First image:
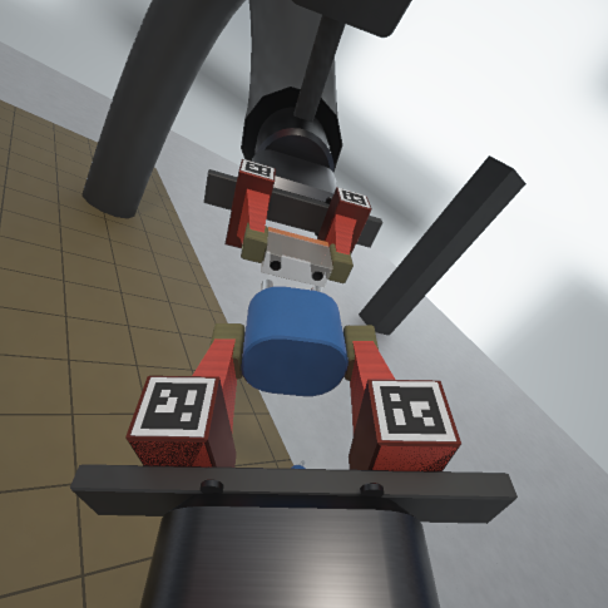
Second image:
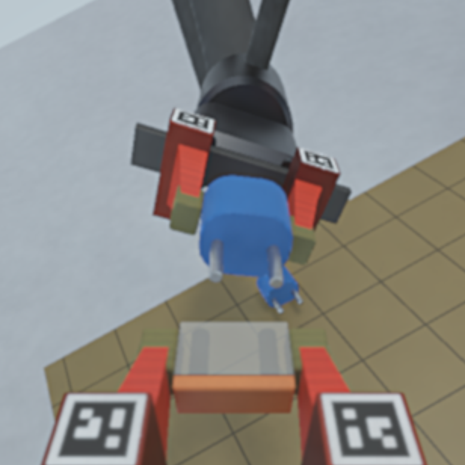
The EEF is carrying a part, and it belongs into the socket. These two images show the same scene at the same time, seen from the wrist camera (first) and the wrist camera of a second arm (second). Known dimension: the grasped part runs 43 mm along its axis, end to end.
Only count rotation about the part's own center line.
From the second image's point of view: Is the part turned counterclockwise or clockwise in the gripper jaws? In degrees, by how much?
Counterclockwise, 9°
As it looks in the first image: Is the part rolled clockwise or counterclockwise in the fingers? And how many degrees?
Clockwise, 9°
